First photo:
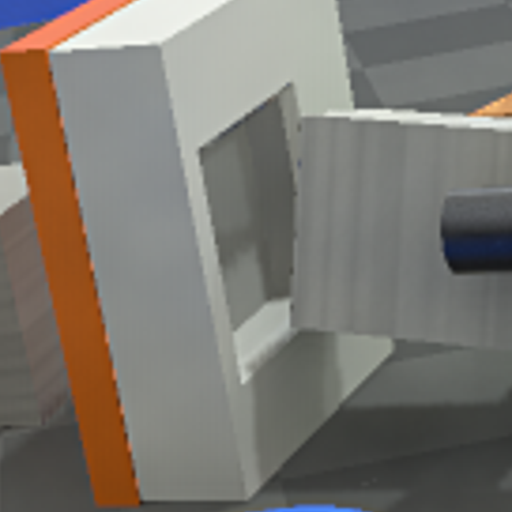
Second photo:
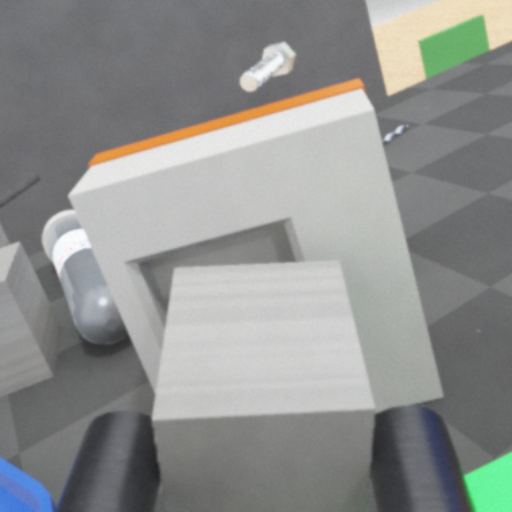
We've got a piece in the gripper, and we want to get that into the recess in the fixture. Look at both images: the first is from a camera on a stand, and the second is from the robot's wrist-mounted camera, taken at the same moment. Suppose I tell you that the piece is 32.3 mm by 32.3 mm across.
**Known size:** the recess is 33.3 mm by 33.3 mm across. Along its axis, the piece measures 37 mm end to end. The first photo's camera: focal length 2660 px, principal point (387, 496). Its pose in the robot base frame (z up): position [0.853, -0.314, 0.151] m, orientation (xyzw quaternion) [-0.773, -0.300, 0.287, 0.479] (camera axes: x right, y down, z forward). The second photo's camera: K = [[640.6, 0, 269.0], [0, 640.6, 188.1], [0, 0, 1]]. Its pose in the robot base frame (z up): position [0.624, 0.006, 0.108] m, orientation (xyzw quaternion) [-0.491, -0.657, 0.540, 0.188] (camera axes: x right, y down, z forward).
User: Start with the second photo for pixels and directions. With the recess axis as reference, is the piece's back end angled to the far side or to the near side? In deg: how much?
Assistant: far side, 7°
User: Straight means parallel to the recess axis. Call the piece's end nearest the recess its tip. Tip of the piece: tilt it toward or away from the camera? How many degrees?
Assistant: Away, 7°
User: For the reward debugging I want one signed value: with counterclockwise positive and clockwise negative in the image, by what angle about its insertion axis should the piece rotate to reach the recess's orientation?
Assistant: 15°
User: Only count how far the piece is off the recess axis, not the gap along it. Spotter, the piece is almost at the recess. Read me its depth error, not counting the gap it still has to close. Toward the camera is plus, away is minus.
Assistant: +2.1 mm
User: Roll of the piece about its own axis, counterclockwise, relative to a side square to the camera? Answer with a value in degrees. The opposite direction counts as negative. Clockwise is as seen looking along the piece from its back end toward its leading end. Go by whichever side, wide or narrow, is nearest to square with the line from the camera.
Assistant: 0
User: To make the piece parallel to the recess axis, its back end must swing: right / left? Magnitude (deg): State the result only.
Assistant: left, 3°
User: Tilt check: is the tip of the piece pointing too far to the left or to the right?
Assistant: left
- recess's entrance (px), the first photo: (268, 229)
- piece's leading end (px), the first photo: (332, 214)
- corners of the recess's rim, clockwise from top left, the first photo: (205, 158), (291, 95), (325, 293), (244, 367)
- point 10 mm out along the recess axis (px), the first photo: (327, 226)
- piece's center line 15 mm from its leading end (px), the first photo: (423, 223)
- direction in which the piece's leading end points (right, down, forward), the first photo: [-0.94, -0.12, 0.32]
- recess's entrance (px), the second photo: (232, 312)
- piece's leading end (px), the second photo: (259, 327)
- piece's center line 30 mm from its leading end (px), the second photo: (265, 447)
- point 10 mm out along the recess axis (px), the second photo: (230, 339)
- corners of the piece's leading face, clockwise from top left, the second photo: (174, 267), (339, 260), (334, 381), (188, 388)
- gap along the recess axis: 8.5 mm
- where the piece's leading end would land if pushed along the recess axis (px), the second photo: (260, 306)
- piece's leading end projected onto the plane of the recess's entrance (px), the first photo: (283, 217)
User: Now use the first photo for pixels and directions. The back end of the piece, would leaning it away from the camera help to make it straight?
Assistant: No
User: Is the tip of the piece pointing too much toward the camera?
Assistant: Yes
